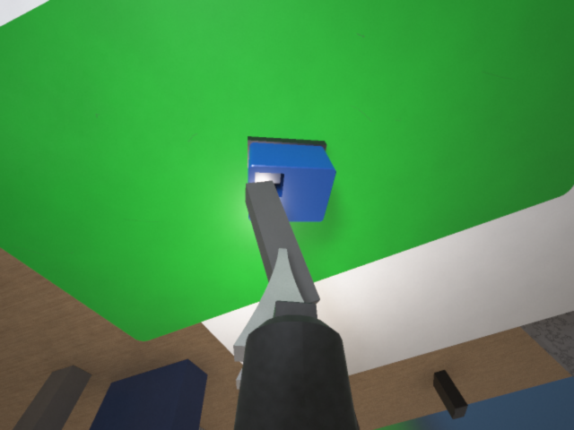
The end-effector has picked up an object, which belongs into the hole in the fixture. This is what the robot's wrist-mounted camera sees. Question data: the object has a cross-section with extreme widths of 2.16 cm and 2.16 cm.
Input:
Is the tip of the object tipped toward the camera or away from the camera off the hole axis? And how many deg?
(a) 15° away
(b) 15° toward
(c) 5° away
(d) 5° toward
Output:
b
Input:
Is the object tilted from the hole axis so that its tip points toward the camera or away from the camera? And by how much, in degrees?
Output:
15° toward
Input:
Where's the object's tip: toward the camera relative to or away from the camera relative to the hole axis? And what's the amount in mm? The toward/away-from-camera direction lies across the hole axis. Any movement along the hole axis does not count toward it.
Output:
0.5 mm toward
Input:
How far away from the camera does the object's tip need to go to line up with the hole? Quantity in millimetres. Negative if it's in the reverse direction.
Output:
0.5
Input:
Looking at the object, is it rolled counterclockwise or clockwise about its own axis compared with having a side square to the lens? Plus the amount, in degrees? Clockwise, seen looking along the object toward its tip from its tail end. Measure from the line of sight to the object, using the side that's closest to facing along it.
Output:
17° clockwise
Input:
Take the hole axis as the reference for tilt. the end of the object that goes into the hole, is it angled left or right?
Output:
left
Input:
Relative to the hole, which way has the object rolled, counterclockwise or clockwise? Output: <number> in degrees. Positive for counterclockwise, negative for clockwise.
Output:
-1
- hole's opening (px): [269, 185]
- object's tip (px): [258, 190]
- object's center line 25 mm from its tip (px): [266, 214]
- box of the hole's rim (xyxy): [255, 172, 284, 197]
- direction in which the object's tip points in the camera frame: [-0.32, -0.78, 0.53]
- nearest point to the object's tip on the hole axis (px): [269, 190]
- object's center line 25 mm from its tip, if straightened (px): [258, 209]
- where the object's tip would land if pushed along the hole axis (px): [258, 185]
